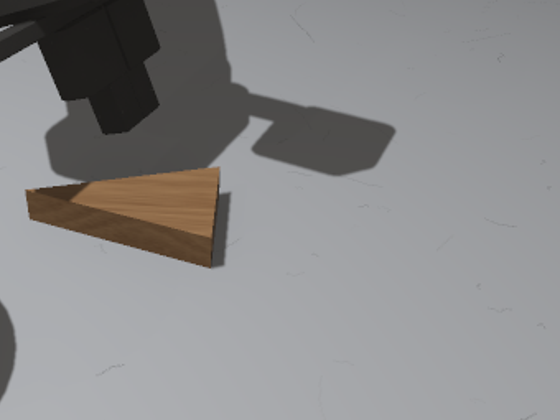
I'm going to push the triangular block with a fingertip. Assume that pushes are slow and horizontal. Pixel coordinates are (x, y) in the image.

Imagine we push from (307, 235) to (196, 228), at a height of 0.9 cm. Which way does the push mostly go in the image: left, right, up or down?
left

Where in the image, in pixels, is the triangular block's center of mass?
(152, 211)

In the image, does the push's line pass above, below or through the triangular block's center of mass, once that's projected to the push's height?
Below it

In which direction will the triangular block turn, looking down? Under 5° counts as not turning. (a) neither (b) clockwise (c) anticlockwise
b
